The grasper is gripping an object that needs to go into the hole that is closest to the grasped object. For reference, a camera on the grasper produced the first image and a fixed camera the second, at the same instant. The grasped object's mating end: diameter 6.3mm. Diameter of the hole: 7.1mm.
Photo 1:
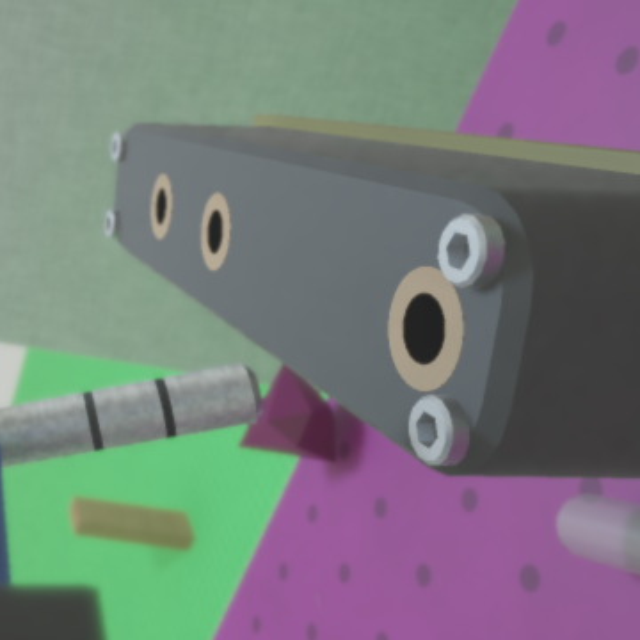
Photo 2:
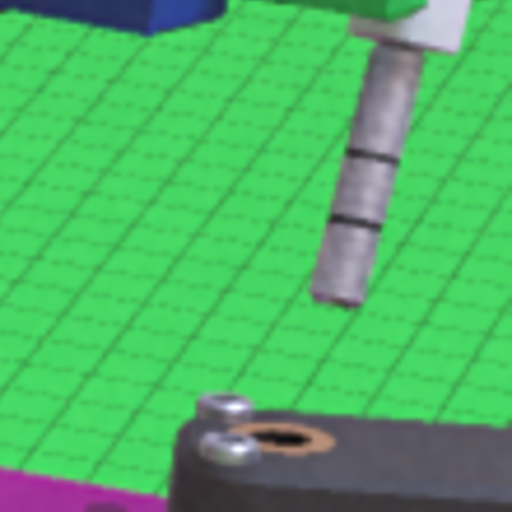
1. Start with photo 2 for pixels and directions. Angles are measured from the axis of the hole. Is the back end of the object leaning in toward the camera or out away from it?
away

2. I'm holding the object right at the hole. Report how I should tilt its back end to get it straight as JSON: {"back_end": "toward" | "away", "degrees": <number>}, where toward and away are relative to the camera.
{"back_end": "toward", "degrees": 16}

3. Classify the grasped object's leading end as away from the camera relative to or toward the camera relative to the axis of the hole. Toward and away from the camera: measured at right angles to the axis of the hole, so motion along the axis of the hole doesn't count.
away

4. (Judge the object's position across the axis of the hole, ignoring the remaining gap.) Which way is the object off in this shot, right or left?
It's off to the right.

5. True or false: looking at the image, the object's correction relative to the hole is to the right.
False
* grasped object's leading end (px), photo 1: (256, 391)
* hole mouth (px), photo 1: (423, 328)
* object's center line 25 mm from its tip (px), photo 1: (19, 434)
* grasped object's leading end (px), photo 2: (333, 305)
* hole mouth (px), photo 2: (280, 438)
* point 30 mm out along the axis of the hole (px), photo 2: (314, 178)
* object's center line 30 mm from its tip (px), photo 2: (401, 43)
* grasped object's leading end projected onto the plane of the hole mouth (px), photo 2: (318, 421)
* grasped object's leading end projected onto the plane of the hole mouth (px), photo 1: (385, 393)

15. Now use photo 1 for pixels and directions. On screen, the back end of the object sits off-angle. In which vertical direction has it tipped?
Down

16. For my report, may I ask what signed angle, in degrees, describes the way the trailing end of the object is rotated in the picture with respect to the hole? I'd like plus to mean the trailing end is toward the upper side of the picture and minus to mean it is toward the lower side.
-12°
